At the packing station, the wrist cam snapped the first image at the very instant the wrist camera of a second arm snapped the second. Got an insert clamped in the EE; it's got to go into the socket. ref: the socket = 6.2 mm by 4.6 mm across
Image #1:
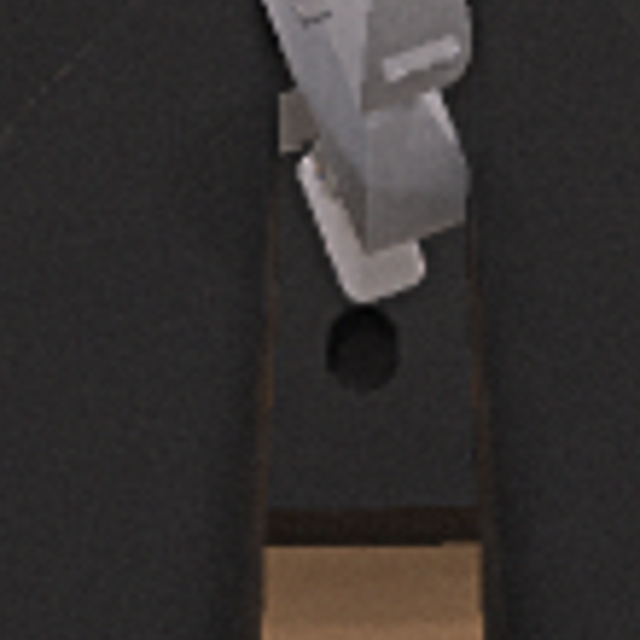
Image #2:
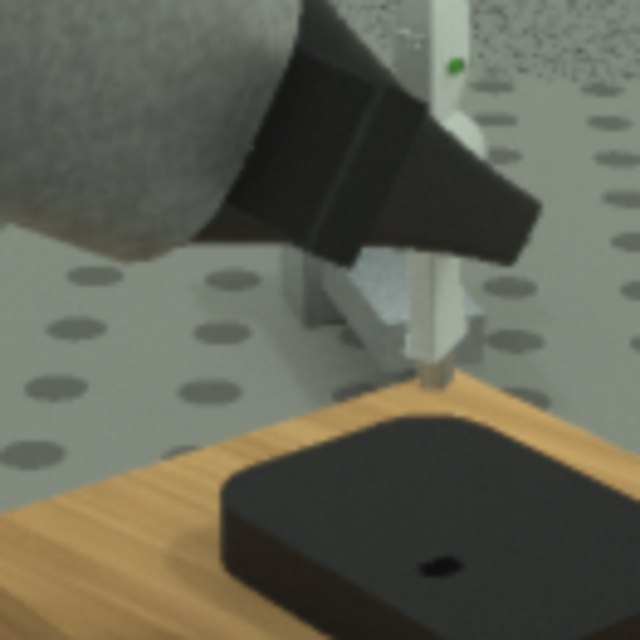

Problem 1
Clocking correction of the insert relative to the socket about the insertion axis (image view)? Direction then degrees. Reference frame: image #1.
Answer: CW 20.8 deg
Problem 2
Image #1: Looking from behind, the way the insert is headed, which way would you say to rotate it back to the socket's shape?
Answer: Clockwise.
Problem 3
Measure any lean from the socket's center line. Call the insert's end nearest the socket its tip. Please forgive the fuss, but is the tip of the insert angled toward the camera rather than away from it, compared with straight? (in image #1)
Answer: No
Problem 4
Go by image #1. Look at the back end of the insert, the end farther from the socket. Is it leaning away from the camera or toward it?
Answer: Toward it
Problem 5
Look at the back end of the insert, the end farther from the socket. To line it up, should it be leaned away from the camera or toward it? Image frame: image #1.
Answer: Away
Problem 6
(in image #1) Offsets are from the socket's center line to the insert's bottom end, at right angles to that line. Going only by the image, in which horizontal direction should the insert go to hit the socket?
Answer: Leftward
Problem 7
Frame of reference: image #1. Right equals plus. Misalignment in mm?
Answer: 1.0 mm
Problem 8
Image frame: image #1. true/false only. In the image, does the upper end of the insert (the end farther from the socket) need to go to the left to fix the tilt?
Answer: true
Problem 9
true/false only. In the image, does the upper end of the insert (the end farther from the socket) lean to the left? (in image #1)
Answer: false
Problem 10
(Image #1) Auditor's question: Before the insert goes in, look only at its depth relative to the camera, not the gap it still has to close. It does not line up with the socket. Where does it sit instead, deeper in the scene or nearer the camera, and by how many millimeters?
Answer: Nearer the camera, 3.6 mm
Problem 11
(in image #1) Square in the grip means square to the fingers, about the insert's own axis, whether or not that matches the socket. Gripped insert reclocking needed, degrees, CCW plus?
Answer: -20.9°
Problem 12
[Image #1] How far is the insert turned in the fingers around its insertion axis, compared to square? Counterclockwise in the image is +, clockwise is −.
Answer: 20.9°
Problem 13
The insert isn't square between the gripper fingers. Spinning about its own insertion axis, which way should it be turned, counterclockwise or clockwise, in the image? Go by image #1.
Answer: clockwise
